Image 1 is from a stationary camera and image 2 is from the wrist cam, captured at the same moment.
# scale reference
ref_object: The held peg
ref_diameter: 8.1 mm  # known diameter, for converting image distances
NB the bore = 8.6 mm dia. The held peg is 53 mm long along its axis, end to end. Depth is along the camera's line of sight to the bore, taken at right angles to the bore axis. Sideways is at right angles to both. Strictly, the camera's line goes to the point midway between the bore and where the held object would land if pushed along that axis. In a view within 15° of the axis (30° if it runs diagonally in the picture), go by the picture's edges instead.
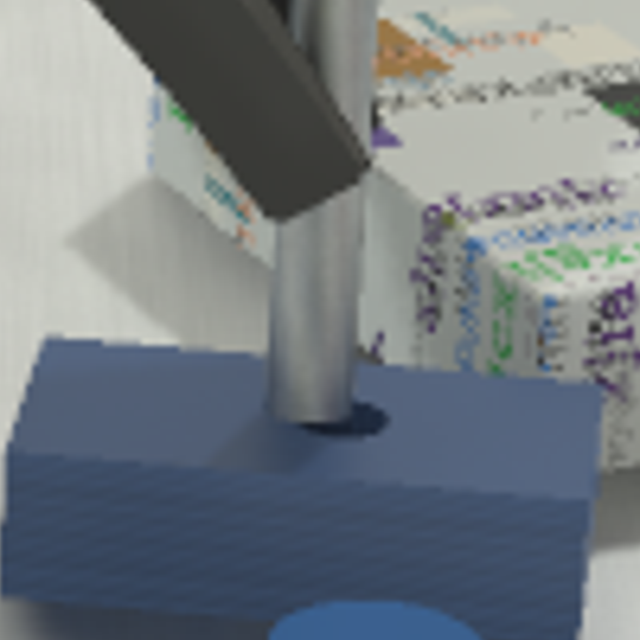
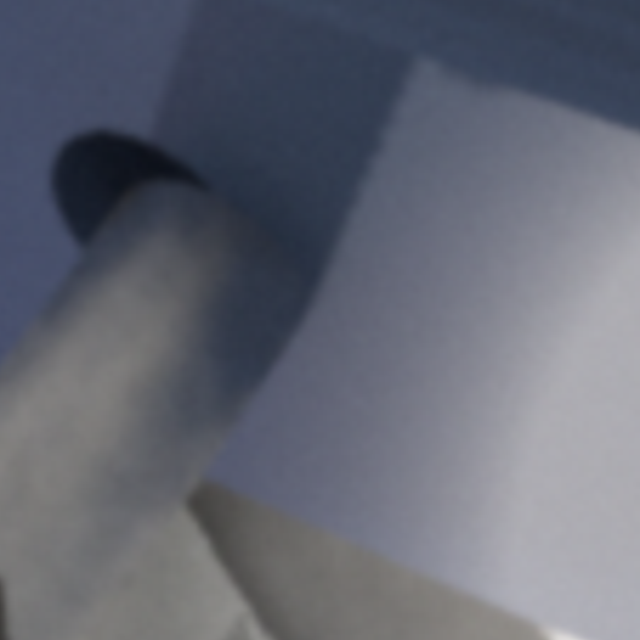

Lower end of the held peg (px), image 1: [307, 409]
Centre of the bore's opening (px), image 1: [342, 418]
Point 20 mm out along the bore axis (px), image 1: [354, 216]
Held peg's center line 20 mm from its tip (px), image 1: [321, 199]
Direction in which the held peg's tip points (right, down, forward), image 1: [-0.07, 0.96, 0.26]
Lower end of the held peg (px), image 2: [211, 261]
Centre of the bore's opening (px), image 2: [145, 221]
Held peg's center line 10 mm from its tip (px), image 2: [76, 455]
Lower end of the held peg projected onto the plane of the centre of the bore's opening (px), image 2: [218, 252]
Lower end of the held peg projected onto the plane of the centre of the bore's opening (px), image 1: [307, 415]

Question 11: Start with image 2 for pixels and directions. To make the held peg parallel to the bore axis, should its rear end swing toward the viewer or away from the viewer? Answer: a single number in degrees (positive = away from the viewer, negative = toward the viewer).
-5

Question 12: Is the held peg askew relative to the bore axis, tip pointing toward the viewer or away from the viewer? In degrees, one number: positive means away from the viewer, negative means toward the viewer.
-5

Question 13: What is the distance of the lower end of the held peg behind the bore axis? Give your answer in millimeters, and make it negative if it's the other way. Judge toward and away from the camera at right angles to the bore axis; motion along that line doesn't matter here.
-1.4

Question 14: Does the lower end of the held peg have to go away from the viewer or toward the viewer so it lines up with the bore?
Away

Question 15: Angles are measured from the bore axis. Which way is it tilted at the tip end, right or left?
left

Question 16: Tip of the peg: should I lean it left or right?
Right.
